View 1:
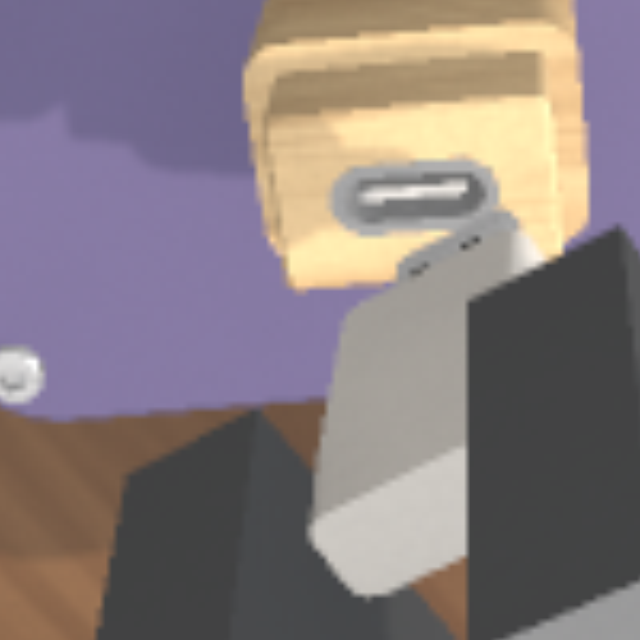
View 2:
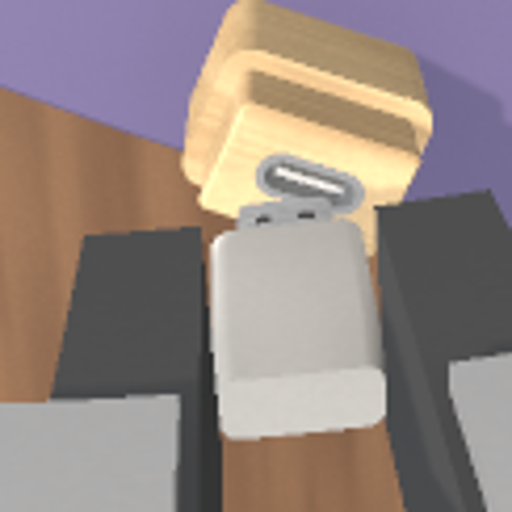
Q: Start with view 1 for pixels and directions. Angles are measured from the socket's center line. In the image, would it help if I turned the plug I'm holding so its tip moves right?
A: No
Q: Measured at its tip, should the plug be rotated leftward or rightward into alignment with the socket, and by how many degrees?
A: Leftward, 2°
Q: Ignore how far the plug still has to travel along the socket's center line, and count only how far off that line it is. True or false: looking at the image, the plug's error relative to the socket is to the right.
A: True
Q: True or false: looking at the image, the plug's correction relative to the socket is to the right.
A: False
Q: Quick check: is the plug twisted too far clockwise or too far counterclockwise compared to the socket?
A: counterclockwise
